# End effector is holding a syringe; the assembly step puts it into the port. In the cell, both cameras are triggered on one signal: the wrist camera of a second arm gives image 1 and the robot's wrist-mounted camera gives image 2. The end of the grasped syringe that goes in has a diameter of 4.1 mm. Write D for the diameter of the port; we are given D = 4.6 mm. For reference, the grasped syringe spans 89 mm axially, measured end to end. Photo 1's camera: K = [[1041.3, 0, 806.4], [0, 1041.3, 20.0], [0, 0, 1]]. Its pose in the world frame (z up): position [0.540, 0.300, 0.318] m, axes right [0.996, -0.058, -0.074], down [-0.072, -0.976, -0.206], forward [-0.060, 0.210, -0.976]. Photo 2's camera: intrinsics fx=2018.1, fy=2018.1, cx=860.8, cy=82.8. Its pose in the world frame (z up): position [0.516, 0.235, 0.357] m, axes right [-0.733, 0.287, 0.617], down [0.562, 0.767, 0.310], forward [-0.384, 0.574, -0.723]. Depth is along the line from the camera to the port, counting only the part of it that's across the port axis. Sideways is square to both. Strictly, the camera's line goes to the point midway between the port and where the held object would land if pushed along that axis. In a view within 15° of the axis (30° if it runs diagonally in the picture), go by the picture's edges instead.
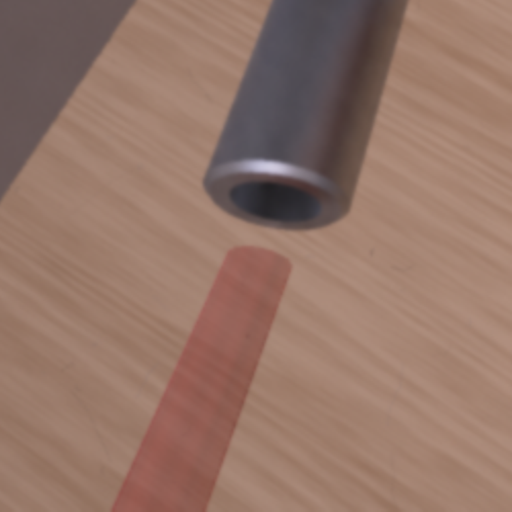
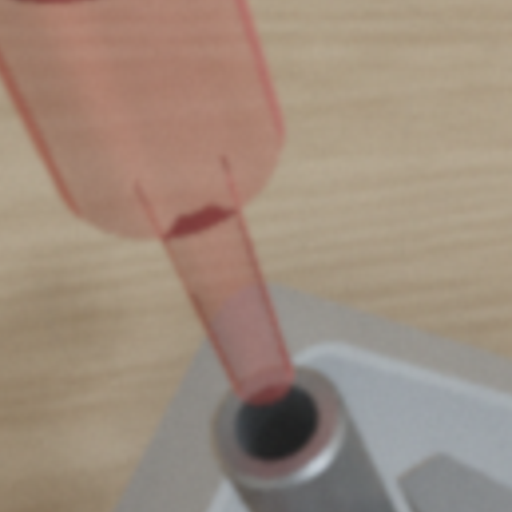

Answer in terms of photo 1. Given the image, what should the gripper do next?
Tilt the syringe's tail end 3.4 deg to the right, pivoting on its leading end. Move the syringe 1 mm toward the viewer. Then guide it straight in.
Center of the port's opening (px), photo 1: (276, 202)
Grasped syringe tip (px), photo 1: (260, 260)
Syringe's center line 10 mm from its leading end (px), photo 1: (182, 453)
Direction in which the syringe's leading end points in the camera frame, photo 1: [0.03, -0.76, 0.64]
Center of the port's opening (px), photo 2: (276, 422)
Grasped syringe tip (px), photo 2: (262, 376)
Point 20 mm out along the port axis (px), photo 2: (178, 245)
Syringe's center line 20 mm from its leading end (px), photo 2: (186, 188)
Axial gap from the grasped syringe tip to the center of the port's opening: 3 mm
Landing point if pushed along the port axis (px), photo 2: (274, 398)
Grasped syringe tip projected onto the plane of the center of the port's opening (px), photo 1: (275, 214)
